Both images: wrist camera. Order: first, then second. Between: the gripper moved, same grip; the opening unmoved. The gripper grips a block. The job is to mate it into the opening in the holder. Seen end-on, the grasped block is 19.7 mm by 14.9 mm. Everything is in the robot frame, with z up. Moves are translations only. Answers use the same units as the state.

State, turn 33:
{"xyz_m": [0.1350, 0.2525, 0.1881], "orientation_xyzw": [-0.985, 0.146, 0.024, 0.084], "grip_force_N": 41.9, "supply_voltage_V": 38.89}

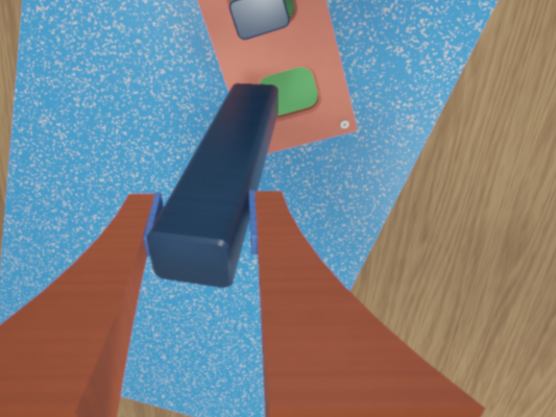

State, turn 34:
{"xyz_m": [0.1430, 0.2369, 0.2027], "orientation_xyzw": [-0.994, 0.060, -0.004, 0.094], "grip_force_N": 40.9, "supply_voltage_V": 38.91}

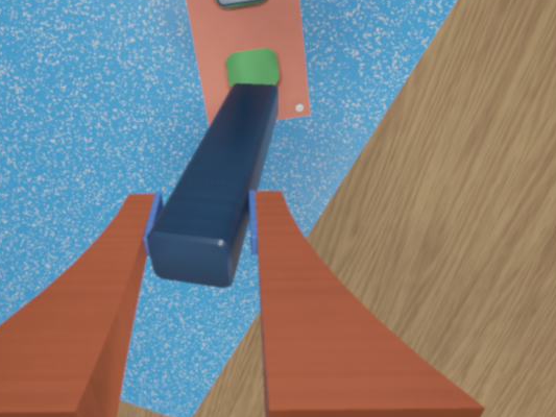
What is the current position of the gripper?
[0.1430, 0.2369, 0.2027]
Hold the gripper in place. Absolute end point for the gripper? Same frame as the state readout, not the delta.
[0.1430, 0.2369, 0.2027]
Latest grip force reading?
40.9 N
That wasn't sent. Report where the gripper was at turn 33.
[0.1350, 0.2525, 0.1881]
